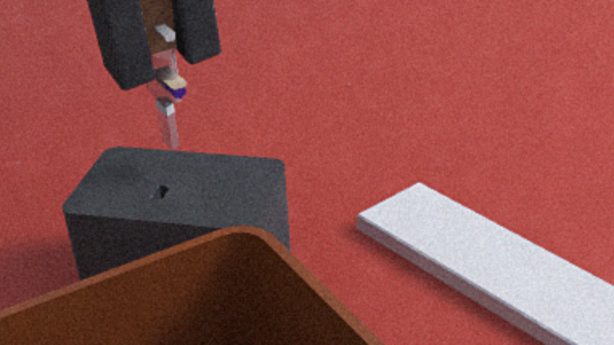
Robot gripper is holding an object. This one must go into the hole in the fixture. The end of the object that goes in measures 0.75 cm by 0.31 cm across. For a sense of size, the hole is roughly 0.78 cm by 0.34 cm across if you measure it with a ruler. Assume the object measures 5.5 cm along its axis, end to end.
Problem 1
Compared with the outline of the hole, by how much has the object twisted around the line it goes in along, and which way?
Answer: Anticlockwise, 43°.
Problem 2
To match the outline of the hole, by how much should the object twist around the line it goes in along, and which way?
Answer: Clockwise, 43°.
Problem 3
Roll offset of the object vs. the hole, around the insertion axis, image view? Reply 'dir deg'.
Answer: ccw 43
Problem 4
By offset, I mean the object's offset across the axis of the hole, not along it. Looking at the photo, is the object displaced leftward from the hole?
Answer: No
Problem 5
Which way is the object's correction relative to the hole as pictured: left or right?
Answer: Left
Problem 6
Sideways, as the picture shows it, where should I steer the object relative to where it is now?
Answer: Further left
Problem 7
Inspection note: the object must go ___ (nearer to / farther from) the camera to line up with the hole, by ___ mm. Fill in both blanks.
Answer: Nearer to, 12 mm
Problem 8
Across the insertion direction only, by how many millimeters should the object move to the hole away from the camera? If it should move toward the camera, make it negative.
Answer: -12 mm
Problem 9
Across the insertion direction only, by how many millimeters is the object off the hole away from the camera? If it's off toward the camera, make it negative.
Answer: +12 mm
